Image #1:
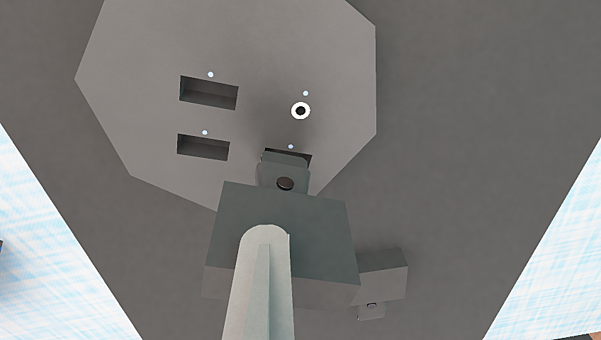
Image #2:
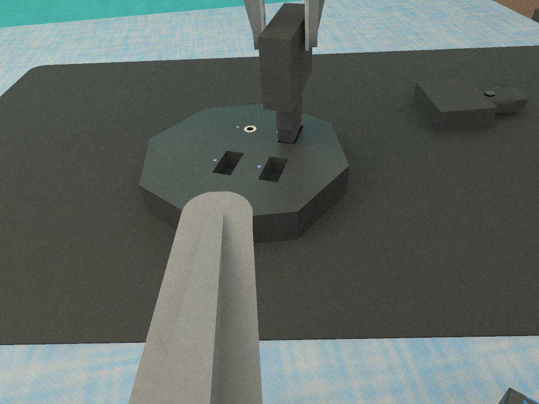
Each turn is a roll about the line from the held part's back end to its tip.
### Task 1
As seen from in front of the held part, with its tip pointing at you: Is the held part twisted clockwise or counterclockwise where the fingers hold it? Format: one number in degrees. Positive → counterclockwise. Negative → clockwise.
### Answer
15

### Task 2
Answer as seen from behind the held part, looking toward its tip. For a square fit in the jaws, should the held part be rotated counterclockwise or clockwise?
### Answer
counterclockwise

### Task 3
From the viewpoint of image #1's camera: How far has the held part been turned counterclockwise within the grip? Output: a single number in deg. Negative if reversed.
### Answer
-15

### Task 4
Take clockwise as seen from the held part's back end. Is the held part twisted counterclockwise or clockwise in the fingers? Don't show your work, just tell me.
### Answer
clockwise

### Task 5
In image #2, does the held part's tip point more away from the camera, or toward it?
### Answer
away
